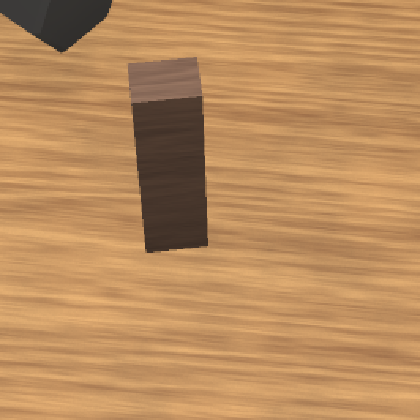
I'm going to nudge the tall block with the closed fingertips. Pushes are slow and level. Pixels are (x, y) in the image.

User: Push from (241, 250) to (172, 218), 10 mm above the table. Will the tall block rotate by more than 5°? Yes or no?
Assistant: No
